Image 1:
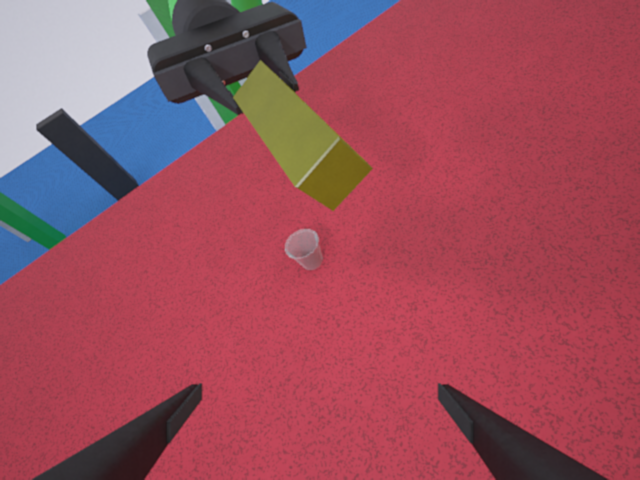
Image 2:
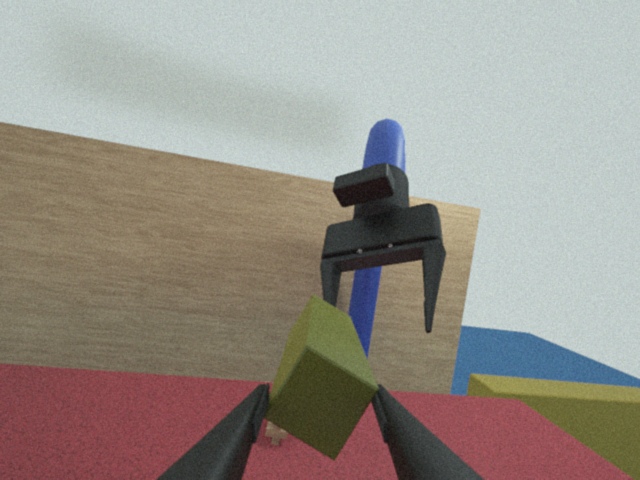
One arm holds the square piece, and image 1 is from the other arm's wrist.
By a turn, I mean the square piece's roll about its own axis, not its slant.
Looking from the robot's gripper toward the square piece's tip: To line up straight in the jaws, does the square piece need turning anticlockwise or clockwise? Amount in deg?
31° anticlockwise

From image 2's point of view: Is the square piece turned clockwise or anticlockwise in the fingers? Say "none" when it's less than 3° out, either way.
clockwise

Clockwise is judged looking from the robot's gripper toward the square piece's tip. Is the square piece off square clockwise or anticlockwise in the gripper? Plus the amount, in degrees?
31° clockwise

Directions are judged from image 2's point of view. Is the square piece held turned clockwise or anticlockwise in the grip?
clockwise
